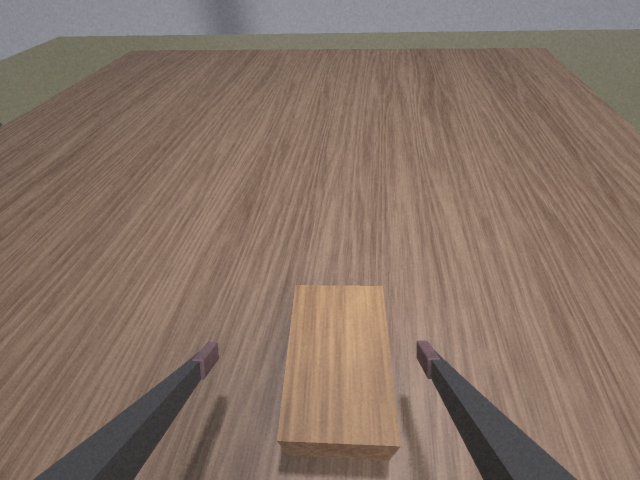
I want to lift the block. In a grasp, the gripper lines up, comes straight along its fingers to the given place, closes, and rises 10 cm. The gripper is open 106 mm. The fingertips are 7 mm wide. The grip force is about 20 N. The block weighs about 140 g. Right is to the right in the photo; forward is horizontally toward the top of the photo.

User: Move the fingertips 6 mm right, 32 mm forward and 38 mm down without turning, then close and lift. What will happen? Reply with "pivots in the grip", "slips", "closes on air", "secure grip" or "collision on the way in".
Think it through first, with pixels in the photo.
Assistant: Open fingertips: (252, 327) and (404, 326)
Their height above the table: 20 mm
Way in: clear.
The fingers overlap it by 41 mm from their tips.
Width at the pads: 59 mm
Once gripped, the pads press on it head-on.
Weight: about 140 g
Center of mass: (338, 365)
The pads can hold that.
Answer: secure grip

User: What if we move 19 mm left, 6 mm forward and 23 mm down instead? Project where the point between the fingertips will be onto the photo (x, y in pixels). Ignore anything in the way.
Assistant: (287, 355)
